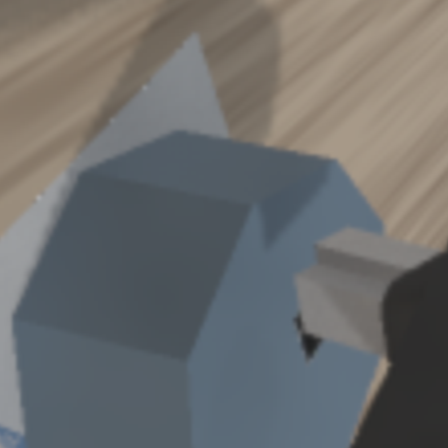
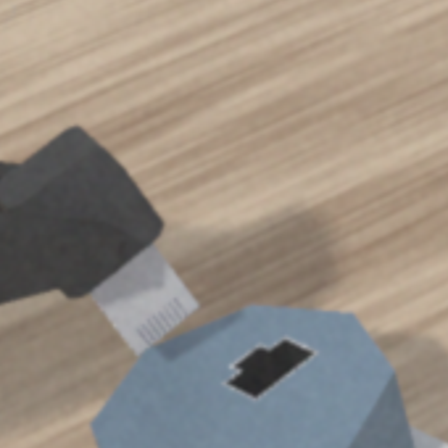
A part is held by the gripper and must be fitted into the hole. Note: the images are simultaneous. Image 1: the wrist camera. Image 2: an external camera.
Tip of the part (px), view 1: [337, 281]
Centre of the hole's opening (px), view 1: [325, 305]
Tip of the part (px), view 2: [162, 324]
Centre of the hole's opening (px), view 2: [270, 368]
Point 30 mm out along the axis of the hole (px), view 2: [223, 205]
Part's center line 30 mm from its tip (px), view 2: [54, 180]
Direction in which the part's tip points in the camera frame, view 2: [0.46, 0.78, 0.42]
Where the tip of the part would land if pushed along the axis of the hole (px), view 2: [176, 368]
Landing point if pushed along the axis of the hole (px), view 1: [268, 266]
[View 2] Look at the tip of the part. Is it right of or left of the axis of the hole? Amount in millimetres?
Left, 13.6 mm
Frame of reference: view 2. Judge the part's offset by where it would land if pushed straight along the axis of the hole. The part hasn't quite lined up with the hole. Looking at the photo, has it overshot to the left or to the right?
It has overshot to the left.
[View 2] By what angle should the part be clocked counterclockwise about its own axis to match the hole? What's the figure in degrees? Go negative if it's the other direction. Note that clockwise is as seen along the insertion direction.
+17
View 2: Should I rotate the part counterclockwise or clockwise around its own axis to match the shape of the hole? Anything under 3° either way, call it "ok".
Counterclockwise
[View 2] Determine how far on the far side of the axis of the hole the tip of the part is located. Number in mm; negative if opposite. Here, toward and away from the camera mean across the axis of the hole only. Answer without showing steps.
+7.8
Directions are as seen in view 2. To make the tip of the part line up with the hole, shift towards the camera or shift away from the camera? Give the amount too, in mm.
Towards, 7.8 mm
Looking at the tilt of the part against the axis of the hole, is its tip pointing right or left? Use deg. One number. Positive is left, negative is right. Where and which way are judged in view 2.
-17
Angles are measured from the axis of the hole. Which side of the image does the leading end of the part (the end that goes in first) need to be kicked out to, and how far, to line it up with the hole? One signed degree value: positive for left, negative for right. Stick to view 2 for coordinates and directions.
17°
